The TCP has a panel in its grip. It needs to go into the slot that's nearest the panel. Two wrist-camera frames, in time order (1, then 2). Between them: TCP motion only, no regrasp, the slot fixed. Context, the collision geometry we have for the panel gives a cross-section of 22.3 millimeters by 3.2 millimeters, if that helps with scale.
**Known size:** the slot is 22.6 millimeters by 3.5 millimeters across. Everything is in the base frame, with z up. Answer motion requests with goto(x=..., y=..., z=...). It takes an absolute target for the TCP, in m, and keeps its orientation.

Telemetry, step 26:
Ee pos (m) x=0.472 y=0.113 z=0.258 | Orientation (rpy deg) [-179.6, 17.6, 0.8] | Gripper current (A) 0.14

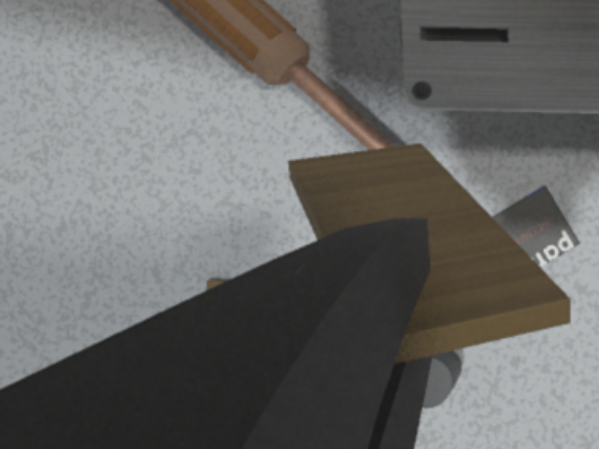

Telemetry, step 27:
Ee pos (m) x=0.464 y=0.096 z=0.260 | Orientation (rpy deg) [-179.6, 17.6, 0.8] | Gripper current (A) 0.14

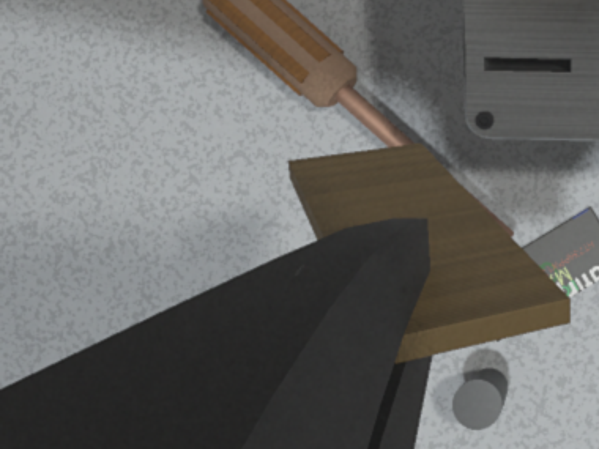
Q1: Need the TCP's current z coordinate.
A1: 0.260 m
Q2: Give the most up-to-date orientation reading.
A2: [-179.6, 17.6, 0.8]
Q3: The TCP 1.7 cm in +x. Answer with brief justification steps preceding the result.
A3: Now at x=0.464 y=0.096 z=0.260
Move by x=0.017 y=0.000 z=0.000
x: 0.464 + 0.017 = 0.481
y: 0.096 + 0.000 = 0.096
z: 0.260 + 0.000 = 0.260
Answer: goto(x=0.481, y=0.096, z=0.260)
